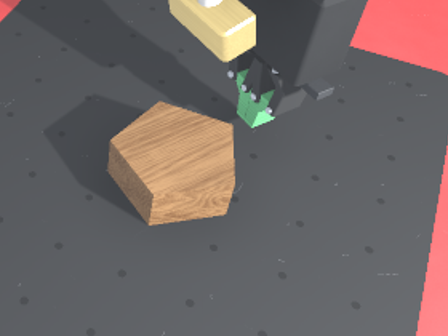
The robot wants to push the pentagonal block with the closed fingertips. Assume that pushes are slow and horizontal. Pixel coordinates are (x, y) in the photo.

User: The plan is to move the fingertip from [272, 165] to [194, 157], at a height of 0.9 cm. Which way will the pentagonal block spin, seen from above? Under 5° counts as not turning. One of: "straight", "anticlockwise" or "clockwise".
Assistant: anticlockwise

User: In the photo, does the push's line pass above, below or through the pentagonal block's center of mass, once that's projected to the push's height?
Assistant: Above it

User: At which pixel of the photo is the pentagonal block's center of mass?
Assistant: [174, 163]

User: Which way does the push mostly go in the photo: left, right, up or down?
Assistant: left
